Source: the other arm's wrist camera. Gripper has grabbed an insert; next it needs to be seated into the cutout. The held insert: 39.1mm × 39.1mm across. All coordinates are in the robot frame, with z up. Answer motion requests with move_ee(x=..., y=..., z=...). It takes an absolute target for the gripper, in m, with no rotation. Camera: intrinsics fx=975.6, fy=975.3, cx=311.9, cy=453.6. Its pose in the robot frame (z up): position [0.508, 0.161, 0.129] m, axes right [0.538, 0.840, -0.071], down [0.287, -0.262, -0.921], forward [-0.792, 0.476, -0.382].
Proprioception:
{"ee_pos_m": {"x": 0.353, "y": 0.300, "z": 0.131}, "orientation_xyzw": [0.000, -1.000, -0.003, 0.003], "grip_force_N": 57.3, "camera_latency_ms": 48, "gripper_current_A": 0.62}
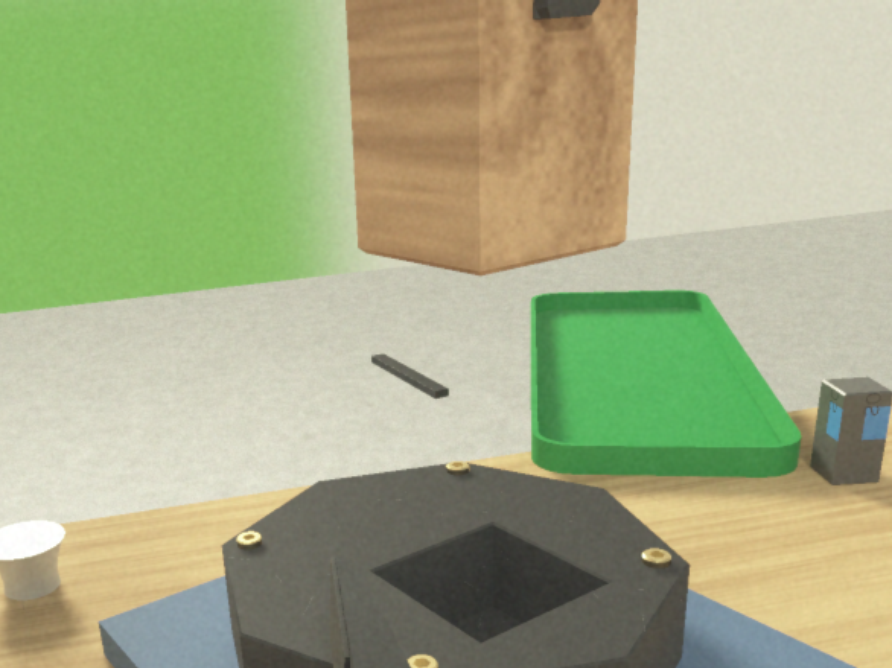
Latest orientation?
[0.000, -1.000, -0.003, 0.003]

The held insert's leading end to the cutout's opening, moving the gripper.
move_ee(x=0.353, y=0.300, z=0.053)

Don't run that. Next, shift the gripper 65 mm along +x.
move_ee(x=0.418, y=0.300, z=0.131)
